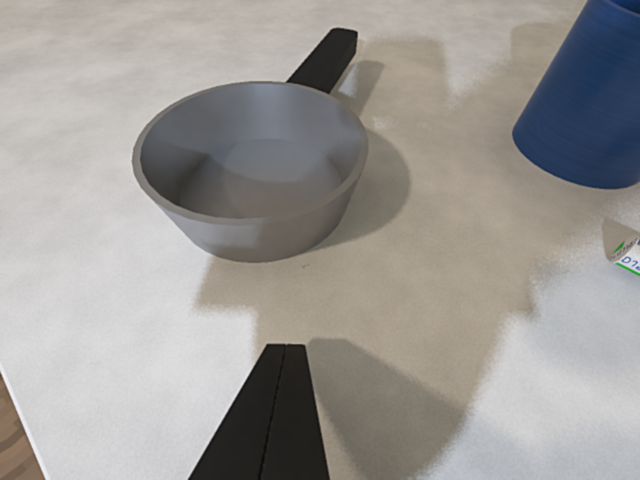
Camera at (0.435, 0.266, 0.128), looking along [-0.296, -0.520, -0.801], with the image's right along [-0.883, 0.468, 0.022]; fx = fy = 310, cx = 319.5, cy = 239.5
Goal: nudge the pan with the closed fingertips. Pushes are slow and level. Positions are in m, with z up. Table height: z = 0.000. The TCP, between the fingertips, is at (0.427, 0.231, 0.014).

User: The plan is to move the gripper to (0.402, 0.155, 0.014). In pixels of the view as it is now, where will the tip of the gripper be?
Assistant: (270, 194)

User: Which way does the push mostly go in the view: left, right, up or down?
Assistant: up

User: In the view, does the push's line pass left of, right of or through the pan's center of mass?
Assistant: Through it

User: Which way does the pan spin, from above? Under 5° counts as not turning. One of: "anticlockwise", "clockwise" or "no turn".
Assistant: no turn
